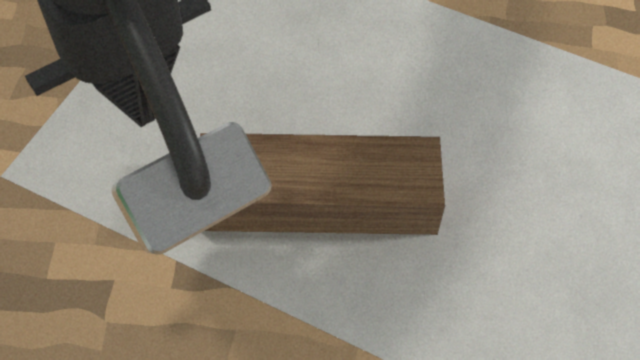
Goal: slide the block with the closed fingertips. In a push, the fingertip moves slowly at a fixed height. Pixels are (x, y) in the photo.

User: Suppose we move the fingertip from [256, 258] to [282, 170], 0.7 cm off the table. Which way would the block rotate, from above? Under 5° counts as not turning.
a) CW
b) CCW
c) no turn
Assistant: a
